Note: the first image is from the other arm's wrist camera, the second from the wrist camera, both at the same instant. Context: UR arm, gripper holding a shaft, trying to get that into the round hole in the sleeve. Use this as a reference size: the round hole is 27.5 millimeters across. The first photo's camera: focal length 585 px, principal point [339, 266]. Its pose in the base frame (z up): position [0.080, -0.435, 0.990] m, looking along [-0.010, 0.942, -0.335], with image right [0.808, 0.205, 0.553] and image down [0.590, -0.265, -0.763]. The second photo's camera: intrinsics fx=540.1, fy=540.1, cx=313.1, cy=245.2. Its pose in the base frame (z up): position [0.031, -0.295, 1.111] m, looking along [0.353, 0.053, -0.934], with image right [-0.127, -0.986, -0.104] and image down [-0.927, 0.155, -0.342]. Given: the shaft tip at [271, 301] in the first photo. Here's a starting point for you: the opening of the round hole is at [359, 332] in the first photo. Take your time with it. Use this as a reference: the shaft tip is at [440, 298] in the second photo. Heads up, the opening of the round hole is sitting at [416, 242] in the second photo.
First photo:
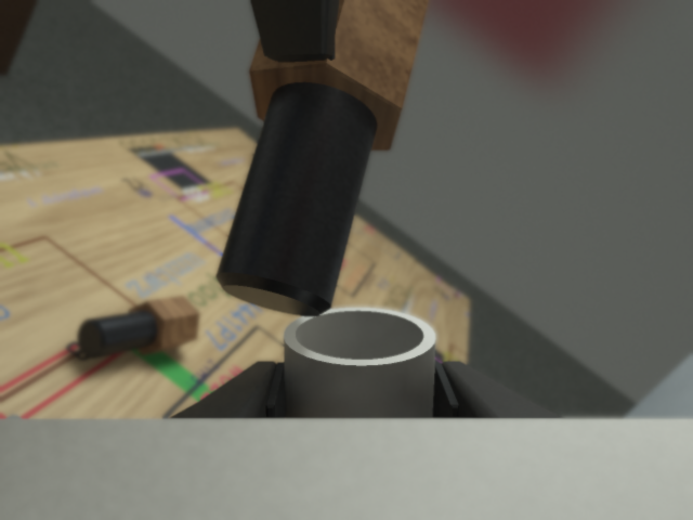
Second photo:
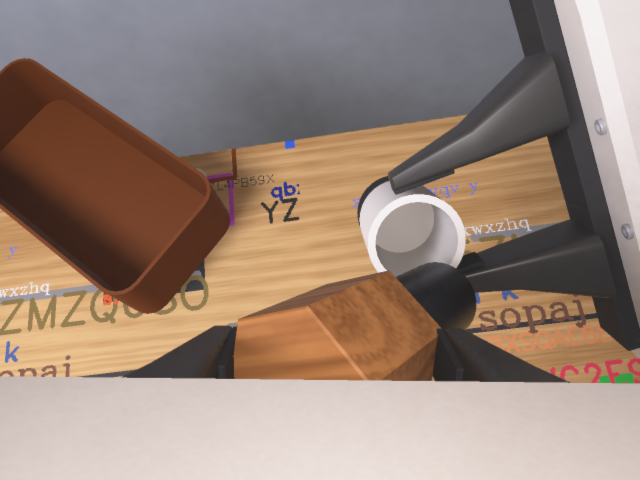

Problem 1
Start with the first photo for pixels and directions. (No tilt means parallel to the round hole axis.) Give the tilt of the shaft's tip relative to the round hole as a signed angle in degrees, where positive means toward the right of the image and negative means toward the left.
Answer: -15°
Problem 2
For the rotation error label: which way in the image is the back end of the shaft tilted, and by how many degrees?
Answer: Right, 15°
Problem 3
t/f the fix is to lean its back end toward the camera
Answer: true
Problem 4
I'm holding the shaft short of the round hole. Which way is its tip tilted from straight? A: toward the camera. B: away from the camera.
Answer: A
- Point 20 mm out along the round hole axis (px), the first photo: [360, 241]
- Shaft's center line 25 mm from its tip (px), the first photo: [301, 194]
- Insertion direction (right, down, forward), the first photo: [0.00, 0.96, 0.27]
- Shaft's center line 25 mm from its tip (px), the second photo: [408, 319]
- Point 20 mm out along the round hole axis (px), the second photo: [428, 258]
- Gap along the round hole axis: 7.2 mm
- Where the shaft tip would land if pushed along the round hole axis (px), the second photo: [435, 291]
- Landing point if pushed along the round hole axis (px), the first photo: [272, 333]
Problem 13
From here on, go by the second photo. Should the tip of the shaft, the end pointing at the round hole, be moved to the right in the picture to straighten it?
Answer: No
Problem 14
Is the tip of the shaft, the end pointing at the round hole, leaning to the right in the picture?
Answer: Yes
